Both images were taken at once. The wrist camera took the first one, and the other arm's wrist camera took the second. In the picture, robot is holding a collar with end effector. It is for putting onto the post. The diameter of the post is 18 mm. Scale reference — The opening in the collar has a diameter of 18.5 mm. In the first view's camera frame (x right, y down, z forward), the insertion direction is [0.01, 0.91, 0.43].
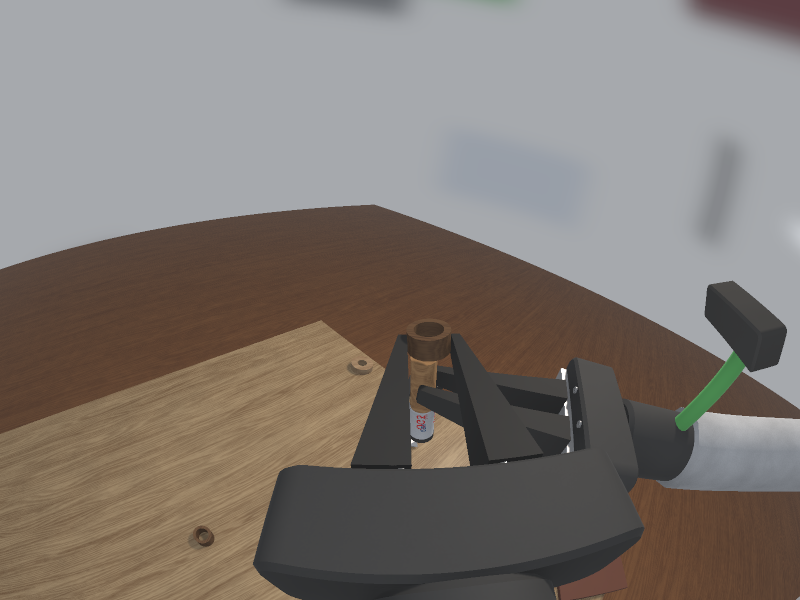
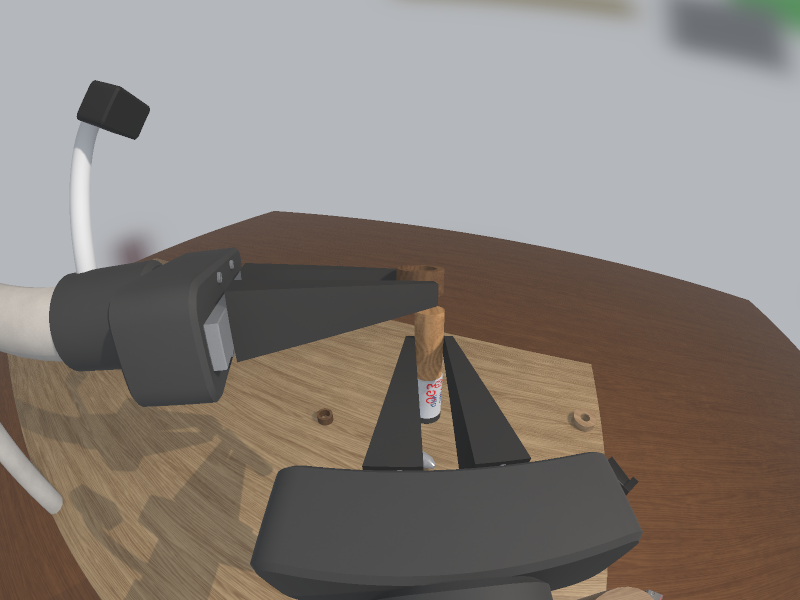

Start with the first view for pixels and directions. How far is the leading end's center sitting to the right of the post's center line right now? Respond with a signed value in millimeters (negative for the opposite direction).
3.1
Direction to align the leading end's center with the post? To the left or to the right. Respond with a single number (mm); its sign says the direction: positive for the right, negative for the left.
-3.1
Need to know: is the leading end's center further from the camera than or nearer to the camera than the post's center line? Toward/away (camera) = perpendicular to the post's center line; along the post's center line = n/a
Nearer
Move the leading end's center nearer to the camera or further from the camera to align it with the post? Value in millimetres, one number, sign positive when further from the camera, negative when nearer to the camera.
7.4
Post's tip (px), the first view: (424, 357)
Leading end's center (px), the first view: (429, 349)
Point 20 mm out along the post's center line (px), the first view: (424, 331)
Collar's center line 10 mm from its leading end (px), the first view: (428, 335)
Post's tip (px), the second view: (429, 309)
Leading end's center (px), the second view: (419, 293)
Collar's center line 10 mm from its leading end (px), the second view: (420, 276)
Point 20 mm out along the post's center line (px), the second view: (430, 277)
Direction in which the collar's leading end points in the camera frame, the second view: [-0.01, 0.97, 0.23]
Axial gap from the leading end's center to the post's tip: 11.6 mm
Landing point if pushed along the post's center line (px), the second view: (419, 312)
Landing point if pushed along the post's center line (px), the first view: (428, 364)
